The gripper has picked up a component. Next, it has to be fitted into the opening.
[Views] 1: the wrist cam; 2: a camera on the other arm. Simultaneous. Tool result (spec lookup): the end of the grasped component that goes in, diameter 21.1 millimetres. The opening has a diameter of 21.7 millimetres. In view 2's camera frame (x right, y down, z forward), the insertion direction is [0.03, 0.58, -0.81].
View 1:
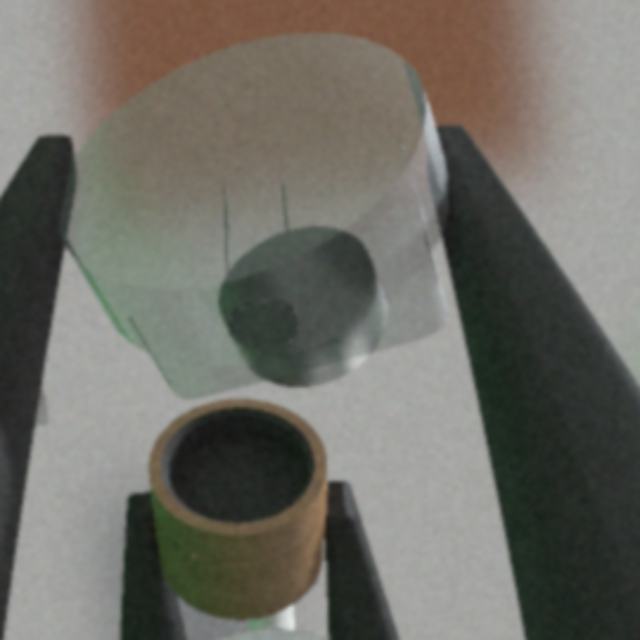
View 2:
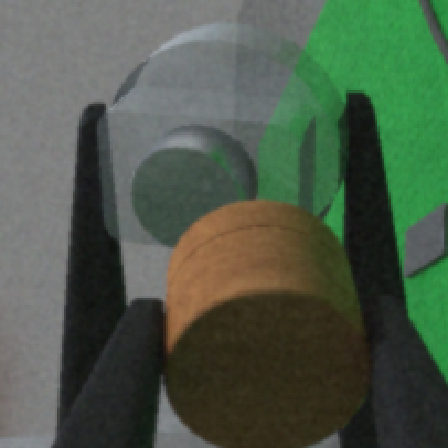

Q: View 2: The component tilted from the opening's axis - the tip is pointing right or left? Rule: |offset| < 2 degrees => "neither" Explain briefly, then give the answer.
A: Tip at (184, 201)
30 mm back along its center line: (233, 139)
If it were straight, that would be at (186, 132)
The difference has a component of 46.6 px right
At about 5.06 px/mm, that's 46.6 / 5.06 = 9.2 mm
Its back end leans asin(9.2 / 30) = 18° that way, so its tip points left
=> left
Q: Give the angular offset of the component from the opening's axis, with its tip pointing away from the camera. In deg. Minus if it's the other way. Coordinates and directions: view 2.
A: -3
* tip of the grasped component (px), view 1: (314, 330)
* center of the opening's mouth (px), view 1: (237, 462)
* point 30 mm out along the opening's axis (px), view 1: (231, 317)
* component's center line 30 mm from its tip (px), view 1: (242, 163)
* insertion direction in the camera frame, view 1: [0.02, 0.81, 0.59]
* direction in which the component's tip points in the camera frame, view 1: [0.32, 0.73, 0.60]
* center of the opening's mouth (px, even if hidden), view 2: (258, 281)
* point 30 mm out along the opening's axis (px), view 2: (249, 191)
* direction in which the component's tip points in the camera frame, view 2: [-0.28, 0.53, -0.80]
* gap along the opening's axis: 27.2 mm
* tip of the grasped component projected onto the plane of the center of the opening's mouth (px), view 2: (183, 284)
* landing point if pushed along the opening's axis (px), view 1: (311, 460)
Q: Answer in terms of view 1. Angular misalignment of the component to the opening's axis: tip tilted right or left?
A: right
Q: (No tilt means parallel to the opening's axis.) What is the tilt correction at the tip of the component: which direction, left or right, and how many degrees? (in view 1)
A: Left, 18°
